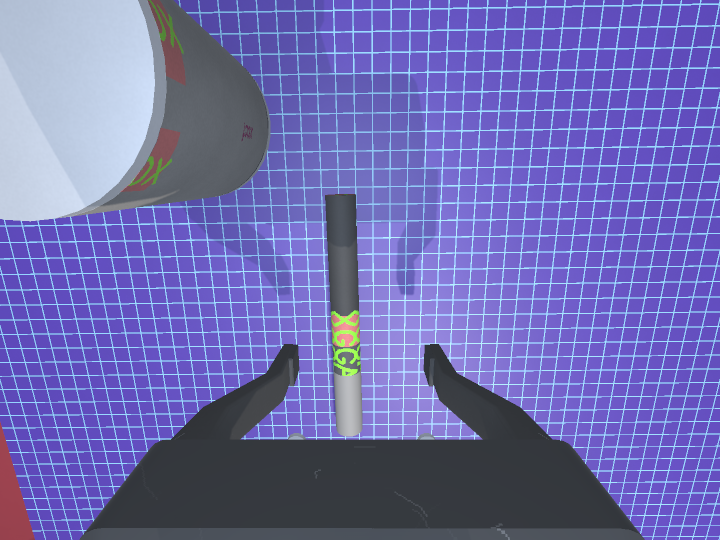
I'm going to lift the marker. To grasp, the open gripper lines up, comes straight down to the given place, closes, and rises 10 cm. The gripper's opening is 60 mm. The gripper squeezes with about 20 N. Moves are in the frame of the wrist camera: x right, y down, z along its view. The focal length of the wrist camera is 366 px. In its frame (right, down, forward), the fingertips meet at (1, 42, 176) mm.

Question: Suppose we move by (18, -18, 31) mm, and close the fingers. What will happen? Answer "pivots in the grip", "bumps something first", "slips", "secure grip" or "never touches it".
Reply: bumps something first

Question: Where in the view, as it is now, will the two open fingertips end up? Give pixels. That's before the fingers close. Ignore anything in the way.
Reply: (340, 311) and (446, 311)
